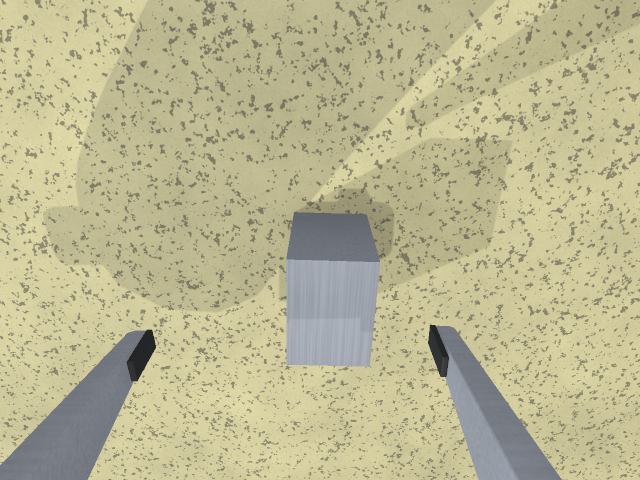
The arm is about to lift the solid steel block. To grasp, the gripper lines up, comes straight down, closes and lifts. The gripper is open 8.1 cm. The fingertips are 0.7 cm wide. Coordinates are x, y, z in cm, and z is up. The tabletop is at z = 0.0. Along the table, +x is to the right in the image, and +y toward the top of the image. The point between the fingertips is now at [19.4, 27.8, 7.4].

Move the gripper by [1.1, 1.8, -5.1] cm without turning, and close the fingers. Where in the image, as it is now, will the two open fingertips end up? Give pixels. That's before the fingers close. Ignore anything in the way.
[222, 219] and [430, 216]

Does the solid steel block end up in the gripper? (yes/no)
no
